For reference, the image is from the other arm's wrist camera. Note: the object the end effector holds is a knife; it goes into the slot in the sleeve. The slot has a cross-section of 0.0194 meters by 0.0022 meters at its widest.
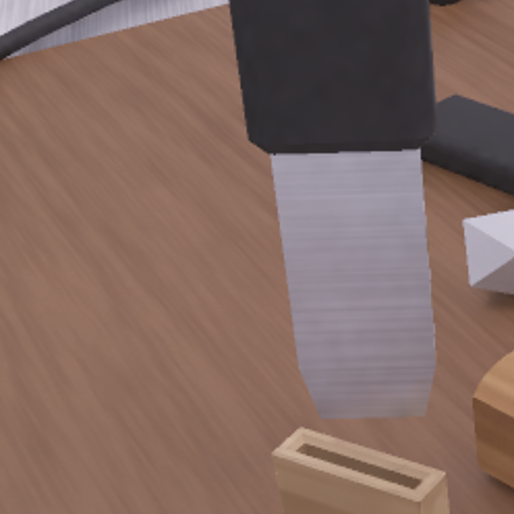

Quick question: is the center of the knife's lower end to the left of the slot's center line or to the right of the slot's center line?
right
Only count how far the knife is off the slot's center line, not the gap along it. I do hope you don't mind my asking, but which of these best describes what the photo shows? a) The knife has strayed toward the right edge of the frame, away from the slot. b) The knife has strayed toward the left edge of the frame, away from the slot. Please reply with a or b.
a
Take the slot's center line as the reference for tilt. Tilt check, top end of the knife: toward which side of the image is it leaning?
Right
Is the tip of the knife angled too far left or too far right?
Too far left
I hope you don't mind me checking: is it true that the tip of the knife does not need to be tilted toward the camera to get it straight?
Yes
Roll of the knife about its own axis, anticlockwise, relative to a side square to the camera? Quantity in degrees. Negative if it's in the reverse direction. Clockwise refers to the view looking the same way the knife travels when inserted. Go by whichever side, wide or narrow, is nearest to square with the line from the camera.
-9
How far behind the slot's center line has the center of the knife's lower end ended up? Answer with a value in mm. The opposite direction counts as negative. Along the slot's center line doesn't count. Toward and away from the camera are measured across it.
4
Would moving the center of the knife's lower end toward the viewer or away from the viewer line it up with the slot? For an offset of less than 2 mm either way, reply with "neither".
toward
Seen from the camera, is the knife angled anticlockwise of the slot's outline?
Yes
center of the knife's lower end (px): [373, 416]
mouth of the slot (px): [357, 460]
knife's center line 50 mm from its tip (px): [334, 46]
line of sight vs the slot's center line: 53°
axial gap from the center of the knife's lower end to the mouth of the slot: 4 mm
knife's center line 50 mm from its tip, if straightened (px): [324, 61]
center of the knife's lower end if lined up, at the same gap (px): [354, 438]
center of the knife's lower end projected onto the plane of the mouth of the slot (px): [376, 438]
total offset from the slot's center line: 5 mm
